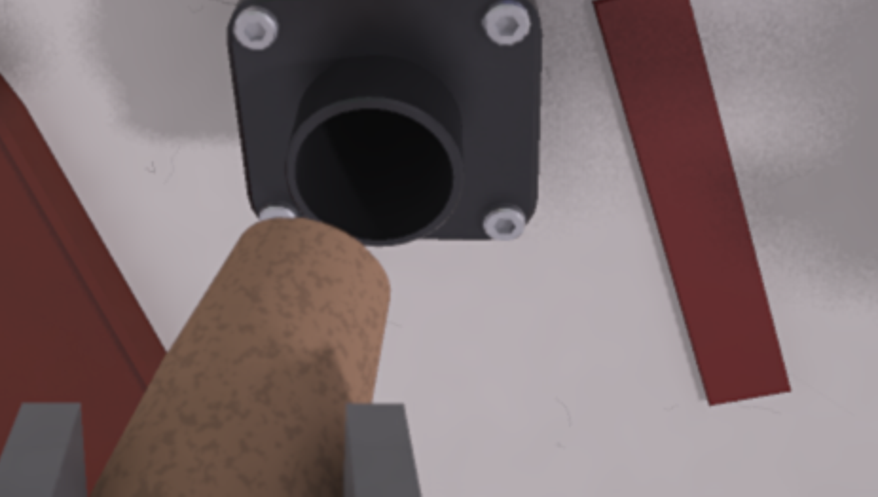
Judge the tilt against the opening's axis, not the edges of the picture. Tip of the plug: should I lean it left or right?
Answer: Left.
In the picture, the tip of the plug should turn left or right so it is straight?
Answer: left
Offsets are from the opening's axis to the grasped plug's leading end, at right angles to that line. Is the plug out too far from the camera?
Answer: No
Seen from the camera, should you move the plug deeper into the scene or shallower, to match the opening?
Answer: Deeper
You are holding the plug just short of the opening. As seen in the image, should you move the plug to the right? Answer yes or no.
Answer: Yes
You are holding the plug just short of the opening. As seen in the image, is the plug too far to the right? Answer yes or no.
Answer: No
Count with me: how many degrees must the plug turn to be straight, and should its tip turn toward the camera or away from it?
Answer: 13.2 degrees, away from the camera.
